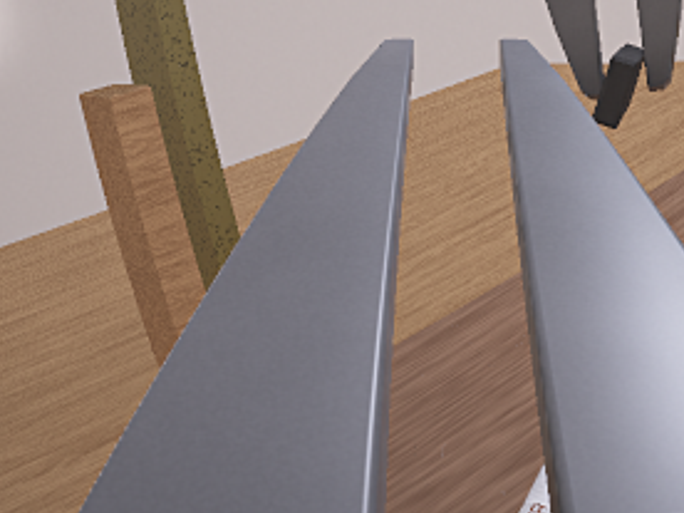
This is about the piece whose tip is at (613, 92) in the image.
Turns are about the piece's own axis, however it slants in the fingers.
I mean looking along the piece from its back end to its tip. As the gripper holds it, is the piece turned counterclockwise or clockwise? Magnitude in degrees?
27° counterclockwise

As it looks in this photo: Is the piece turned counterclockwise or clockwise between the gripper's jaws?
clockwise

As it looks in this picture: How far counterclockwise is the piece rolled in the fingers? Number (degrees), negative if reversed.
-27

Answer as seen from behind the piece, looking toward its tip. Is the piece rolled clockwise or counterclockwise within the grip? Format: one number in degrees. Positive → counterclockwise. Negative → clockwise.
27
